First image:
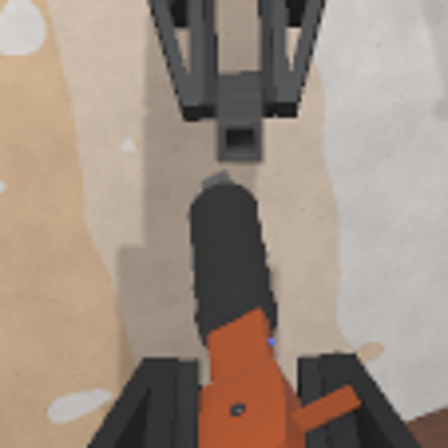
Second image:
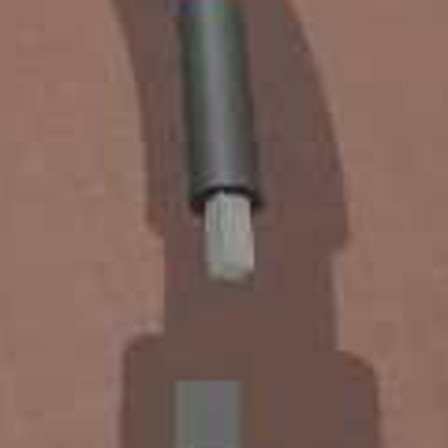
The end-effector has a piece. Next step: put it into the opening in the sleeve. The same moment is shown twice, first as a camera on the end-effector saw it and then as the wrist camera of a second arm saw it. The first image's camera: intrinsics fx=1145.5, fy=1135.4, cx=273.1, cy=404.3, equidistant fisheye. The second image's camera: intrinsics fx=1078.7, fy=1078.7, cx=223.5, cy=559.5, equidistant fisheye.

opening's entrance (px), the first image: [240, 142]
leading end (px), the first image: [219, 185]
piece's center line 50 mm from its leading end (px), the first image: [241, 351]
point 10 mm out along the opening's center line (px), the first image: [240, 167]
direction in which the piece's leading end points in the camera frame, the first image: [-0.09, -0.55, 0.83]
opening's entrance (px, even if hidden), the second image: [207, 393]
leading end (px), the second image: [231, 271]
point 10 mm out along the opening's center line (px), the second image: [206, 320]
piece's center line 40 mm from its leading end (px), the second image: [212, 31]
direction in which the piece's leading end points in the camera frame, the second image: [0.07, 0.98, -0.19]
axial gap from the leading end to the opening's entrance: 17 mm
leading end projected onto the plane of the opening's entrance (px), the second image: [233, 391]
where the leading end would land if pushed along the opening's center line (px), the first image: [220, 141]
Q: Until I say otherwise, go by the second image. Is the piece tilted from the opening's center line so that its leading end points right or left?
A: right
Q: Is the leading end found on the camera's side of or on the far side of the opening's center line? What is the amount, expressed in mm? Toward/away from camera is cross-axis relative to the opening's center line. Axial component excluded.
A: 0 mm
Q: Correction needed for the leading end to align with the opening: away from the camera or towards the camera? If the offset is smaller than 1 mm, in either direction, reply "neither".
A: neither
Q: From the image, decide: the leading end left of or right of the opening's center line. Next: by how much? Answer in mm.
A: right, 3 mm
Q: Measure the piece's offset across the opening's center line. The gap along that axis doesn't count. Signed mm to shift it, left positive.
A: 3 mm
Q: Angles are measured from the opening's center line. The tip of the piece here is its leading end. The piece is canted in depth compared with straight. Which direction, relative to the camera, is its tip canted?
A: Away from the camera
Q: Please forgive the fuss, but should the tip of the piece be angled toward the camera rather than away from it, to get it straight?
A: Yes
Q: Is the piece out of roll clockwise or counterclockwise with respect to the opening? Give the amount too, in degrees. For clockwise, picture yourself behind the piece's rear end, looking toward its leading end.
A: Unclear from this view: probably between 2° clockwise and 38° counterclockwise. I'd look again from closer, or from another side.
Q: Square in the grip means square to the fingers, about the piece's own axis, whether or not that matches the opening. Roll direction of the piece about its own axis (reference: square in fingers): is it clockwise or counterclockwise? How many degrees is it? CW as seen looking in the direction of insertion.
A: Unclear from this view: probably between 11° counterclockwise and 51° counterclockwise. A closer look or another angle would help.
